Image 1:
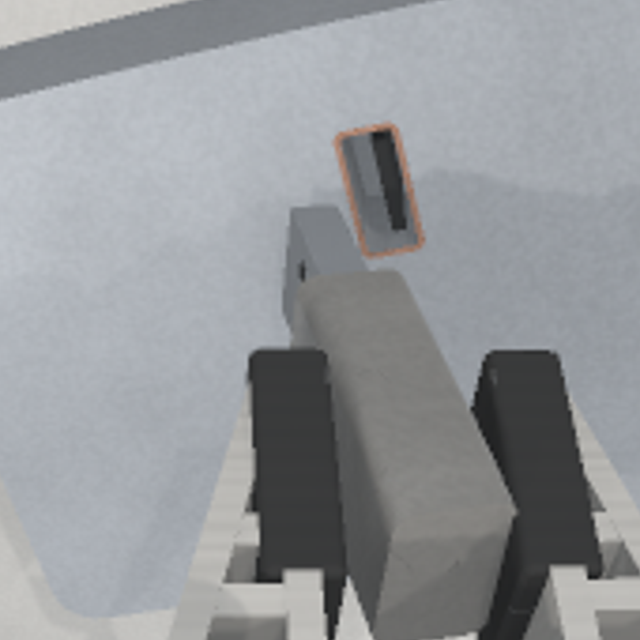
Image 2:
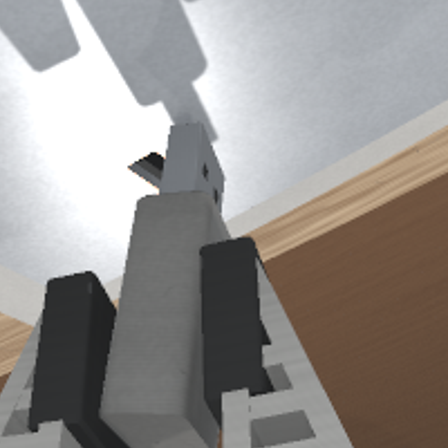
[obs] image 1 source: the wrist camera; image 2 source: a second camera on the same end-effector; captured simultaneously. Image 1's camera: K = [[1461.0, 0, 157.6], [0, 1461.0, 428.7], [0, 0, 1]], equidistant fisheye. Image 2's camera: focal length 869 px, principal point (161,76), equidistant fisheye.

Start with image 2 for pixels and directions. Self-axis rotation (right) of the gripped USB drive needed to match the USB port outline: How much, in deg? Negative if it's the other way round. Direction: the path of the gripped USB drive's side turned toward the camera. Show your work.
Across its tip, its midline runs from (182,153) to (214,149)
Matched to the USB port, that would run from (184,156) to (212,146)
So it's rolled about 18° right
Answer: -18

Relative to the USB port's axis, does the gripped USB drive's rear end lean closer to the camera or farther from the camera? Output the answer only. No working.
Closer

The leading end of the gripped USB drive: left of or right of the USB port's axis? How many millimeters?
Right, 5.2 mm

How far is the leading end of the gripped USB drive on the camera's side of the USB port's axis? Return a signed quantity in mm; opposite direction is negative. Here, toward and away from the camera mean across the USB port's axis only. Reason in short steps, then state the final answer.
Image 2: tip at (198,151), USB port at (165,176)
Image 1: tip at (308,257), USB port at (380,192)
Let g be the gap along the axis, d the offset away from image 2's camera, and s the offset to the right in image 2
s ≈ 5.2 mm
In image 2 it looks -2.3 mm out along the axis: 0.82 g + 0.57 d - 0.01 s = -2.3
In image 1 it looks 5.8 mm out along the axis: 0.45 g - 0.85 d - 0.26 s = 5.8
Solving: g = 2.3 mm, d = -7.2 mm
Answer: 7.2

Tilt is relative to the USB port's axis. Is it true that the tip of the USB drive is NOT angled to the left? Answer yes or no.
yes

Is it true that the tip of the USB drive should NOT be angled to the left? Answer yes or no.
no

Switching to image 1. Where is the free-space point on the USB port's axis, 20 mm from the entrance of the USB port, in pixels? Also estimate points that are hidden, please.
(385,303)

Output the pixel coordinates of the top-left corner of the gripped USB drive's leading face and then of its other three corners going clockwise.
(289,206), (337,202), (325,305), (280,309)

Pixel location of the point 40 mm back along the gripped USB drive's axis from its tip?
(441,573)

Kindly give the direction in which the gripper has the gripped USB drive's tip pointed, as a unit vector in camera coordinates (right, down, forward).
[-0.18, -0.67, 0.72]

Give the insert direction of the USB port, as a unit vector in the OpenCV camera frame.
[0.11, -0.59, 0.80]

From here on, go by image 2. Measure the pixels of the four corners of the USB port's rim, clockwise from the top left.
(125,166), (154,150), (203,185), (175,200)

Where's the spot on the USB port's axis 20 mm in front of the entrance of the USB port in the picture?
(192,299)

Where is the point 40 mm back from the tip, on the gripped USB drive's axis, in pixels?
(160,434)

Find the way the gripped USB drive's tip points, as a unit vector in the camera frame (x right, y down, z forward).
[0.13, -0.72, 0.68]

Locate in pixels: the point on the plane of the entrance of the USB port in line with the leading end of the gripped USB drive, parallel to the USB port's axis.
(195,138)

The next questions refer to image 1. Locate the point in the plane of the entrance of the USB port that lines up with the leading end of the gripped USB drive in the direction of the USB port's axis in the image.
(308,245)
